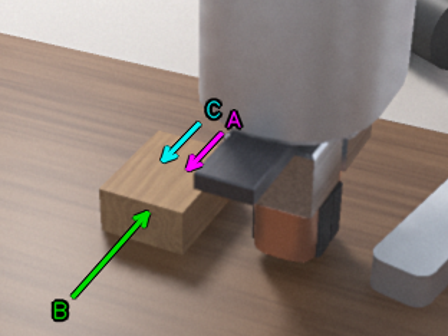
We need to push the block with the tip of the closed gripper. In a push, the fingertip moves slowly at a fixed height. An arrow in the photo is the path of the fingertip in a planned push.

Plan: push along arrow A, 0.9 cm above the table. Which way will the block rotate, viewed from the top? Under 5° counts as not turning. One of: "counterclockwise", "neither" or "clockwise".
neither
